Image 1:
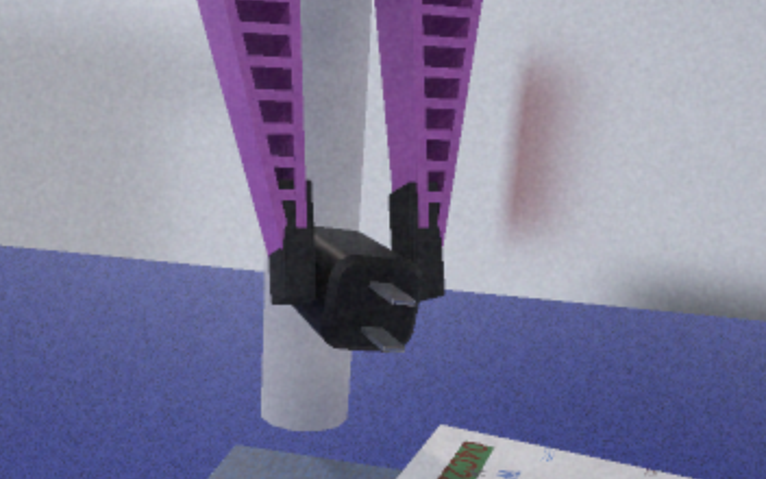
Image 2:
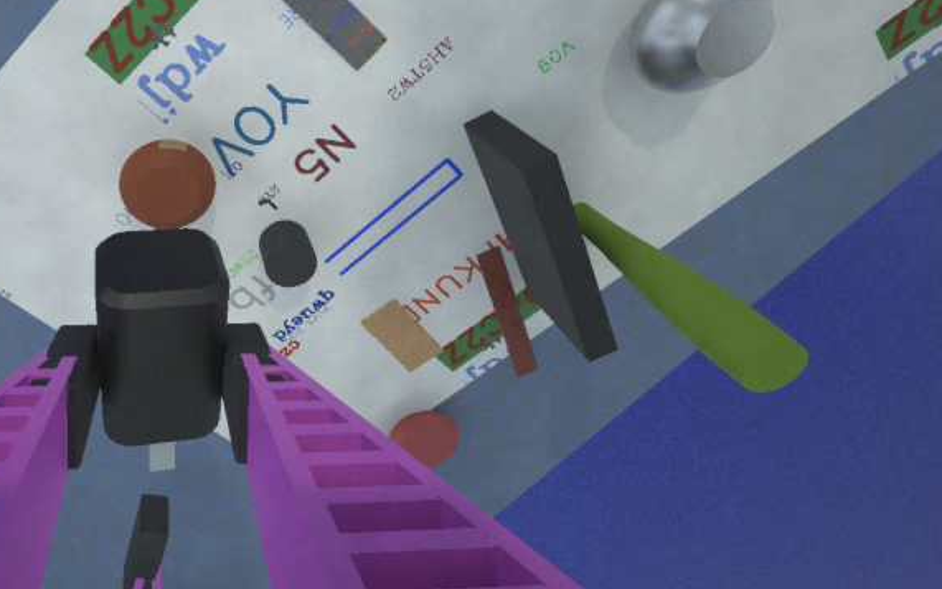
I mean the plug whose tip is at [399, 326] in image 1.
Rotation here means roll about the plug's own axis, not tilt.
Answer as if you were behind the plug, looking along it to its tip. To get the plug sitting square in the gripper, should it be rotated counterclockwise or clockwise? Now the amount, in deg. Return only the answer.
6° clockwise
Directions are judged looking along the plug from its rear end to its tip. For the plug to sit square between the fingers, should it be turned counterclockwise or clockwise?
clockwise
